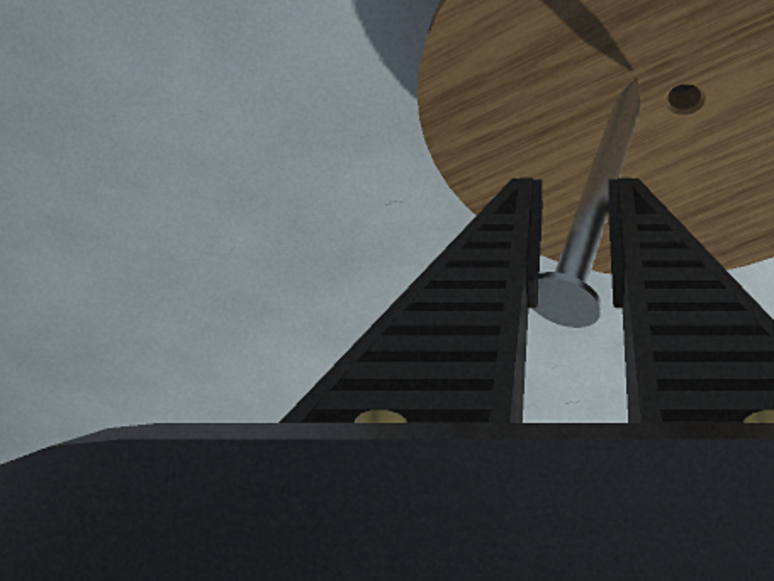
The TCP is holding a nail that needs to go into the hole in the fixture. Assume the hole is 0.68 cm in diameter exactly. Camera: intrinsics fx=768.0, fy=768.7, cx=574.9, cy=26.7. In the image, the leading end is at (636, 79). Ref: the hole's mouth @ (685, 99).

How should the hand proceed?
Tilt the nail's rear end 16° right, pivoting on its leading end. Shift the nail 9 mm right and 8 mm farther from the camera. Then slide it straight in.
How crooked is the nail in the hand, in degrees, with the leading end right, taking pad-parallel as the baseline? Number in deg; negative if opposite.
16
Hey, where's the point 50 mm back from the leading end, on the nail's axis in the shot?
(565, 295)
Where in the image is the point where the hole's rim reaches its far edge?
(686, 111)
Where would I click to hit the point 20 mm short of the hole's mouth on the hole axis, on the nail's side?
(698, 171)
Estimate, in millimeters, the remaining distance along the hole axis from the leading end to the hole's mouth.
1 mm
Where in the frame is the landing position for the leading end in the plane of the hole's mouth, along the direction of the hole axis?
(635, 75)
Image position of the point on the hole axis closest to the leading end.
(685, 103)
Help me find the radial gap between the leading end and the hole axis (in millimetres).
12 mm
